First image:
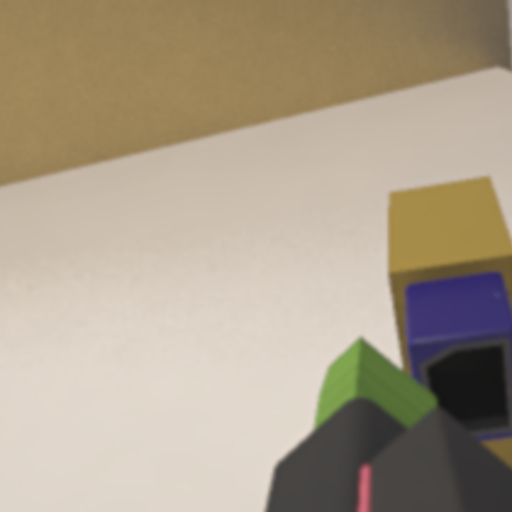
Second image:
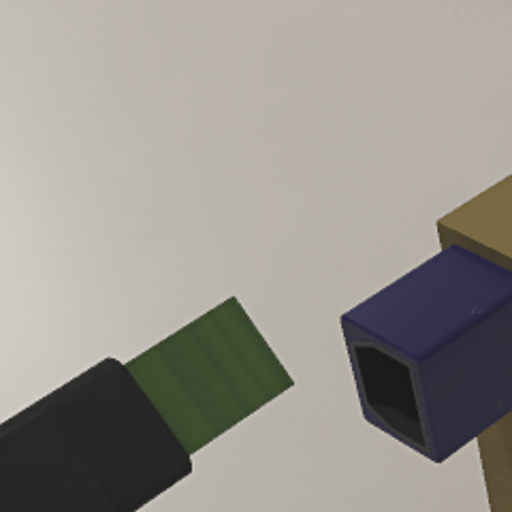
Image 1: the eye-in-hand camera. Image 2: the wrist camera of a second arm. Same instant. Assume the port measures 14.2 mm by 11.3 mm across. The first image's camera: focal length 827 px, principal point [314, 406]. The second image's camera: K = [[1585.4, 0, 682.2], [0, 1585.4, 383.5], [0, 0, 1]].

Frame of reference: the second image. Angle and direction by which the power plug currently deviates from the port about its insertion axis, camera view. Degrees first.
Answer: 38.2° counterclockwise

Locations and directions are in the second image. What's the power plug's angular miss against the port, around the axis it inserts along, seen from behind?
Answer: 38.2 degrees counterclockwise

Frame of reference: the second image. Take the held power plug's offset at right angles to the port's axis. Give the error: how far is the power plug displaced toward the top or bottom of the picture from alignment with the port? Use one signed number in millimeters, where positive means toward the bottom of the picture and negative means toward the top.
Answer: -15 mm

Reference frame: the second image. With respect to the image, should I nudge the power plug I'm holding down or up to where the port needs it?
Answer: down

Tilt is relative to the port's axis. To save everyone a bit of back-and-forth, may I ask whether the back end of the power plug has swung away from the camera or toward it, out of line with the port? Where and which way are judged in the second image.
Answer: Away

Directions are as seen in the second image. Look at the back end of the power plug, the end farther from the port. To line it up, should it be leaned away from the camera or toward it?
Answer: Toward it

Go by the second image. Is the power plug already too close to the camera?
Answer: No

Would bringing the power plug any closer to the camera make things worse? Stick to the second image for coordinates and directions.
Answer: No
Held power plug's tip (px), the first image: [371, 390]
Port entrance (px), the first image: [468, 391]
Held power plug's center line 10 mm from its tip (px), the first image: [368, 434]
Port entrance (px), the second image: [389, 391]
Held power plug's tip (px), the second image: [252, 346]
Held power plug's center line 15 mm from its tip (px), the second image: [156, 409]
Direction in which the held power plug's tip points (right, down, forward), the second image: [0.66, -0.54, 0.52]
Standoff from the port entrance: 10 mm
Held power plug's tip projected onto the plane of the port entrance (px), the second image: [314, 307]
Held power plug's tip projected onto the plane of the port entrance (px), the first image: [372, 354]

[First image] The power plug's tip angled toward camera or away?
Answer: toward

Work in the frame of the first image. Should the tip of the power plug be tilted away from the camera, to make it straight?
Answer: Yes

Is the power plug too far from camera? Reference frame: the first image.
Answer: No

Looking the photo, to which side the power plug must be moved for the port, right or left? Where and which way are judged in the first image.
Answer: Right
